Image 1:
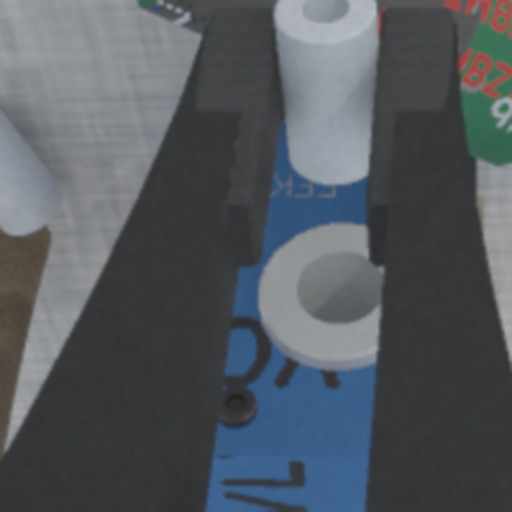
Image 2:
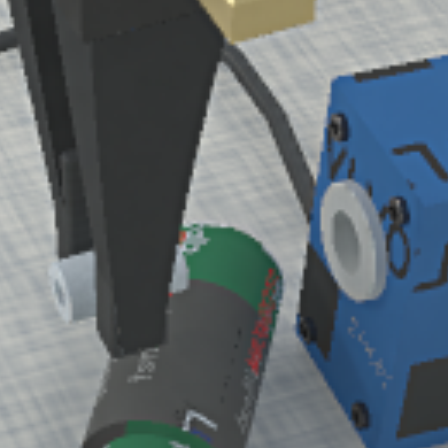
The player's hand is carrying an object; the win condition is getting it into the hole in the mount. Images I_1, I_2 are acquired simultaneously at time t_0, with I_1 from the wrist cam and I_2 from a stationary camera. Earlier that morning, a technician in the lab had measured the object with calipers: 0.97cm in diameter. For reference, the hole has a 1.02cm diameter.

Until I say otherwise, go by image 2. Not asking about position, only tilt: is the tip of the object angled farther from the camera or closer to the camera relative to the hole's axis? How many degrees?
closer, 2°
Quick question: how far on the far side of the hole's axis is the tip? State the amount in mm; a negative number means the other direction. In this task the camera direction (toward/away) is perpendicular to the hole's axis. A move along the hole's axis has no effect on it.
-2
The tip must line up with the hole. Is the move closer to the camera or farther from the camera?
farther
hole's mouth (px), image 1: (340, 287)
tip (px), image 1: (337, 149)
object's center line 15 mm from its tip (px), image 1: (328, 38)
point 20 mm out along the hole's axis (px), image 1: (333, 176)
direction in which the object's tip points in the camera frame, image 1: [0.00, 0.79, 0.61]
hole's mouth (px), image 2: (345, 242)
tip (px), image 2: (175, 259)
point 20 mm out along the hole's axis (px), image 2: (227, 268)
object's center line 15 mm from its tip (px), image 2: (83, 286)
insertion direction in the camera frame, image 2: [0.95, -0.20, 0.23]
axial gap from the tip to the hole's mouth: 28 mm
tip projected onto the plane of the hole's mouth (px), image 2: (346, 221)
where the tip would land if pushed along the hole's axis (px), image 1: (346, 313)
